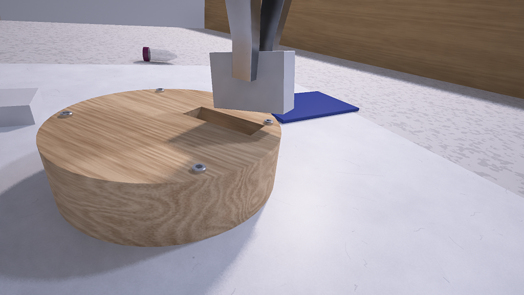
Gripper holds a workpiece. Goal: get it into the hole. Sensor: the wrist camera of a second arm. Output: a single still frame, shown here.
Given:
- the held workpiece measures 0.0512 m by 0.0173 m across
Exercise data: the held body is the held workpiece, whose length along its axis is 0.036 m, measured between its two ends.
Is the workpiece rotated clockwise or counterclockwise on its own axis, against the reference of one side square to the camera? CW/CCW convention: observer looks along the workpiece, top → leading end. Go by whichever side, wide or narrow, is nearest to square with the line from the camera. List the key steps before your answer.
Across its leading end, its midline runs from [221, 105] to [288, 111]
Square to the camera, that would run from [214, 109] to [291, 107]
So it's rolled about 29° clockwise
=> clockwise
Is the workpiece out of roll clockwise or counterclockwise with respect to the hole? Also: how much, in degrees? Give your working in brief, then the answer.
Across its leading end, its midline runs from [221, 105] to [288, 111]
Matched to the hole, that would run from [221, 105] to [288, 111]
So it's rolled about 0°
=> 0°
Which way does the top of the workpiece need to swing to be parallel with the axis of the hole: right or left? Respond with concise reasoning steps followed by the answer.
Leading end at [253, 108]
10 mm back along its center line: [252, 93]
If it were straight, that would be at [254, 93]
The difference has a component of 1.8 px left
At about 1.54 px/mm, that's 1.8 / 1.54 = 1.2 mm
Its top leans asin(1.2 / 10) = 7° that way, so its leading end points right
=> right
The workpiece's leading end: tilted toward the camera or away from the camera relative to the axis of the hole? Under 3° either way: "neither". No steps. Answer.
toward
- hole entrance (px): [223, 119]
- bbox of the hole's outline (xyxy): [182, 106, 265, 135]
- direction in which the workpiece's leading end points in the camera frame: [0.02, 0.94, 0.35]
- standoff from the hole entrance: 10.9 mm
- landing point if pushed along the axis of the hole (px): [251, 123]
